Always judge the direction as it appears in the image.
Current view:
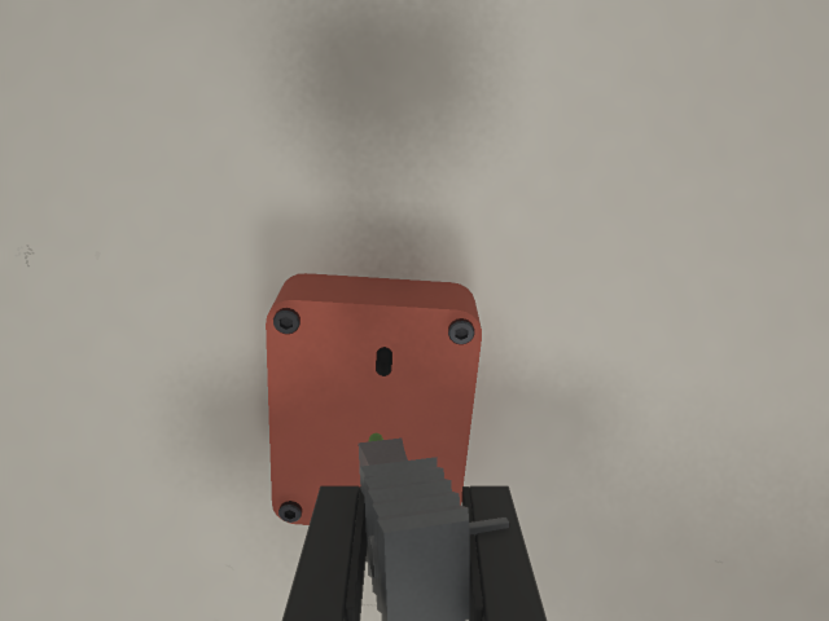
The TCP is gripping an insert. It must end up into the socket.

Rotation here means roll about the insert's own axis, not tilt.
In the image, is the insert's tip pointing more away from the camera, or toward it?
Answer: away
